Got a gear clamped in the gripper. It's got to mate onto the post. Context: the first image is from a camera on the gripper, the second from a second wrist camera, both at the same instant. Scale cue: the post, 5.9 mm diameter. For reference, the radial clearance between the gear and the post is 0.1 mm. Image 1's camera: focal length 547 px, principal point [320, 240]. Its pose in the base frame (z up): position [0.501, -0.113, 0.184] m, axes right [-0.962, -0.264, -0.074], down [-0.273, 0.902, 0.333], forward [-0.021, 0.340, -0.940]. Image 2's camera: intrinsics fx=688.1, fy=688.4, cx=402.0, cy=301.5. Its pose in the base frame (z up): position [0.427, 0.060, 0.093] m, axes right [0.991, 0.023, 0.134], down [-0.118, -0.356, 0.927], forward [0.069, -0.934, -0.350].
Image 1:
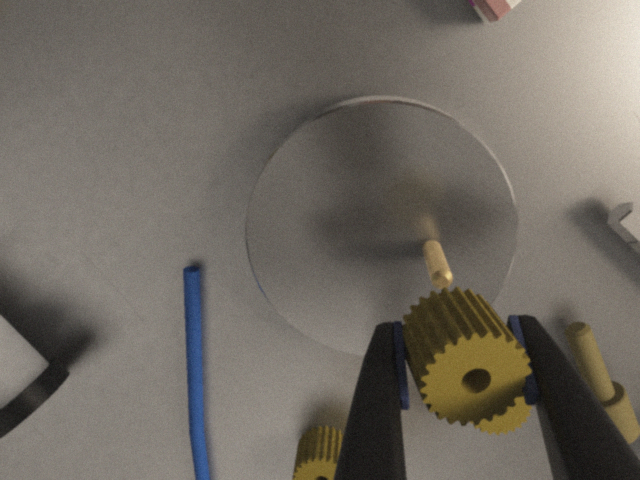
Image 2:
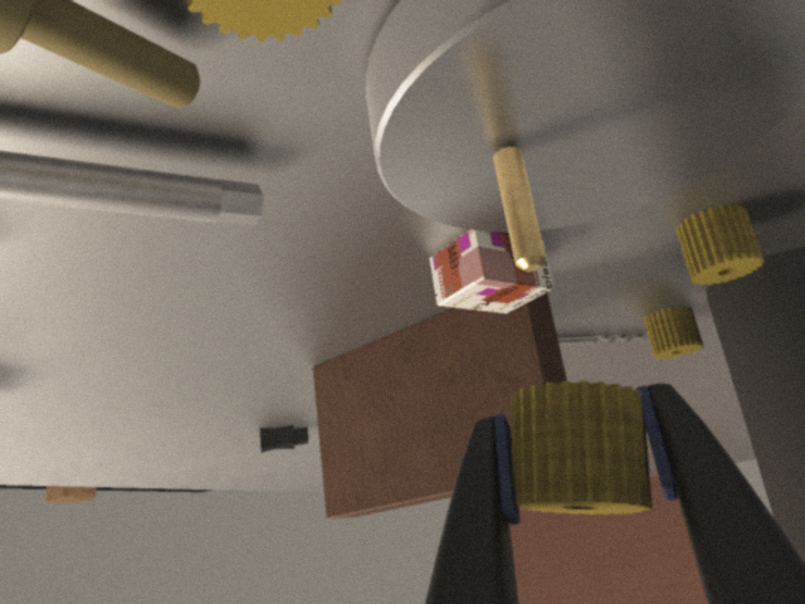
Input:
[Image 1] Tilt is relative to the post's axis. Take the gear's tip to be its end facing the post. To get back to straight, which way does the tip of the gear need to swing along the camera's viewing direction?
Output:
Away from the camera
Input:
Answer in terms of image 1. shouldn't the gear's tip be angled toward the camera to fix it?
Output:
no
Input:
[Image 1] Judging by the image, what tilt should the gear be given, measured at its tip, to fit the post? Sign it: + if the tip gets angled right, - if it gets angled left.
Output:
8°
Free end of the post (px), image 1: [442, 281]
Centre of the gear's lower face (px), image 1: [446, 330]
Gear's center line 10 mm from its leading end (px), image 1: [461, 355]
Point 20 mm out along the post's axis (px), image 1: [454, 315]
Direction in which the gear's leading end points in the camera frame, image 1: [-0.10, -0.39, 0.92]
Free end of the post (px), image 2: [532, 268]
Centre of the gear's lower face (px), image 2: [576, 397]
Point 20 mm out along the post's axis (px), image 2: [554, 368]
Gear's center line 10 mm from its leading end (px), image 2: [578, 454]
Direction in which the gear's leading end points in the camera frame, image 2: [0.05, -0.93, 0.37]
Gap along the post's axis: 26 mm
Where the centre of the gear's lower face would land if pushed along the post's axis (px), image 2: [545, 263]
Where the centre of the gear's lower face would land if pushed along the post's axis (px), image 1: [432, 283]
